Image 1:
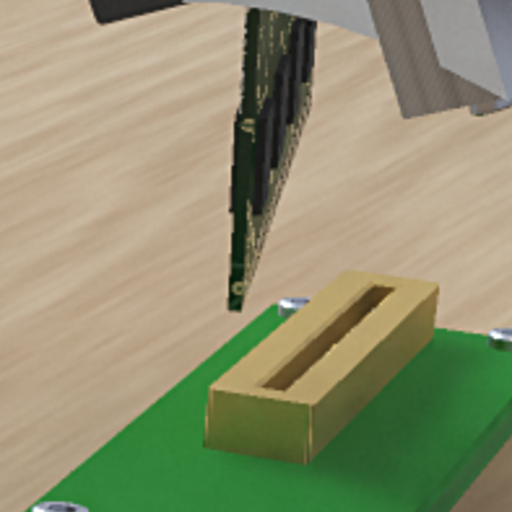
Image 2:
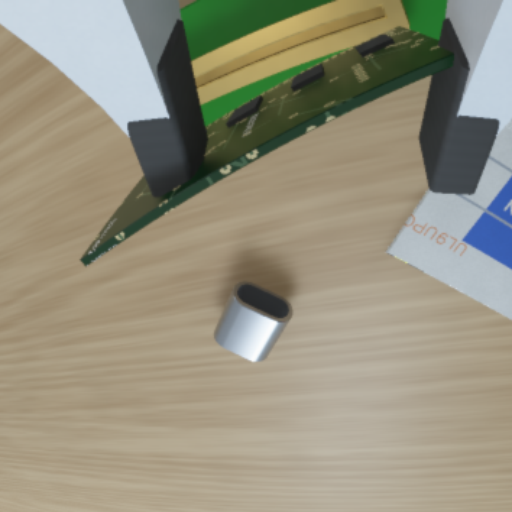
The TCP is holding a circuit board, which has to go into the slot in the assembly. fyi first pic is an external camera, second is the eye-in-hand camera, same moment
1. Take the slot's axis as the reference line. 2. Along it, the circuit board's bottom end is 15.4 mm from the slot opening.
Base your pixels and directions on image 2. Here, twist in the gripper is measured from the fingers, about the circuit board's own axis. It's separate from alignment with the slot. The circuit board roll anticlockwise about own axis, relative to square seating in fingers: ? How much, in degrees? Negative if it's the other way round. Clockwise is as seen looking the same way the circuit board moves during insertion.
28
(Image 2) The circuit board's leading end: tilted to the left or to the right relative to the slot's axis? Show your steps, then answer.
Leading end at [272, 91]
30 mm back along its center line: [259, 123]
If it were straight, that would be at [227, 136]
The difference has a component of 32.3 px to the right
At about 5.51 px/mm, that's 32.3 / 5.51 = 5.9 mm
Its tail end leans asin(5.9 / 30) = 11° that way, so its leading end points to the left
=> left
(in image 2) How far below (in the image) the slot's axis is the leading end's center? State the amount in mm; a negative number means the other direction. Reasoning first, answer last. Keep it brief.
Leading end at [272, 91], slot at [260, 54]
Gap along the axis ≈ 15.4 mm
Pushed straight in, it lands at [289, 75]
Its miss has a component of 21.2 px toward the bottom of the picture
Scale that way ≈ 3.68 px/mm
Offset = 21.2 / 3.68 = 5.8 mm
=> 5.8
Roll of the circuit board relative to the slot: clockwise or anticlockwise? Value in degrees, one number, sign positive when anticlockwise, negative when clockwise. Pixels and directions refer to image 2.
7
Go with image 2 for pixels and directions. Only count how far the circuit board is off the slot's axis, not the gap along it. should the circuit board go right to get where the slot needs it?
no
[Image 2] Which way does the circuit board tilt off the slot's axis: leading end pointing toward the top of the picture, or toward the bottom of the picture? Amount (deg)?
down, 4 degrees
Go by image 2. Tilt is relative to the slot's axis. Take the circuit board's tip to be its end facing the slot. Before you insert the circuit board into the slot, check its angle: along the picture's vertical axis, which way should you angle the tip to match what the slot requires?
Up
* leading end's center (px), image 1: [271, 205]
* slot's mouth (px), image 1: [331, 332]
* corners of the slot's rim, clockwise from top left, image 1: [257, 386], [374, 281], [397, 284], [282, 390]
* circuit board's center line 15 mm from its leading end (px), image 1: [278, 87]
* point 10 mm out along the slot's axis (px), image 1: [341, 251]
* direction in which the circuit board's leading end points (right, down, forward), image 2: [-0.03, -0.66, 0.75]
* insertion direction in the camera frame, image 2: [0.17, -0.70, 0.69]
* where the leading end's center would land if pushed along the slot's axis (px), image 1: [256, 330]
